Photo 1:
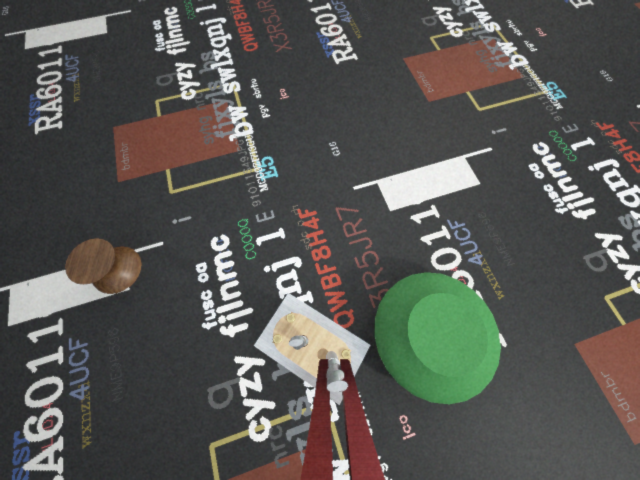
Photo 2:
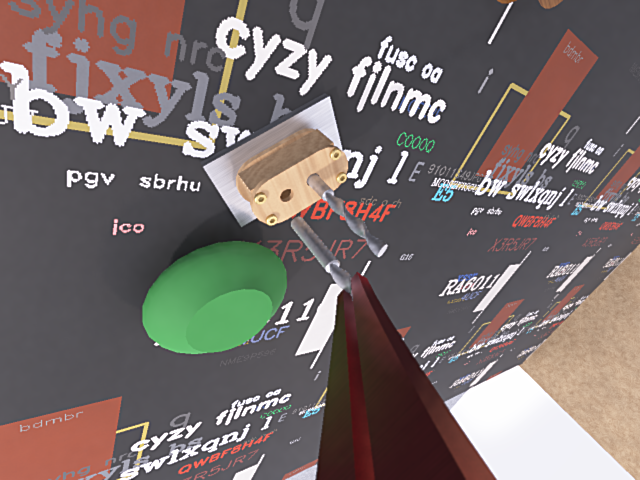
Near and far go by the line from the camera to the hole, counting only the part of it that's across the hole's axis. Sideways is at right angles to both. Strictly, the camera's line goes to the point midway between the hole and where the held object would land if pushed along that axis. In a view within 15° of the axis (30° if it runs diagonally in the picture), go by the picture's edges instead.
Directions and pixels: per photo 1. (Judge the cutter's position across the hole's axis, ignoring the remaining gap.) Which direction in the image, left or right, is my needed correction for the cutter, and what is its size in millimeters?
Left, 4.3 mm
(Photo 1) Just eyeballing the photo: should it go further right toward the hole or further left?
It should go further left.
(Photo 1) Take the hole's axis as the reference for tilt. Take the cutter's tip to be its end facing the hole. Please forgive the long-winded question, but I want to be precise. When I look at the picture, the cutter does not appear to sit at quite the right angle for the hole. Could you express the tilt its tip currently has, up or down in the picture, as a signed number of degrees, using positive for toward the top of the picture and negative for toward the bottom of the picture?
+3°
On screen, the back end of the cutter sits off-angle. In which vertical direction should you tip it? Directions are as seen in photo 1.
Up
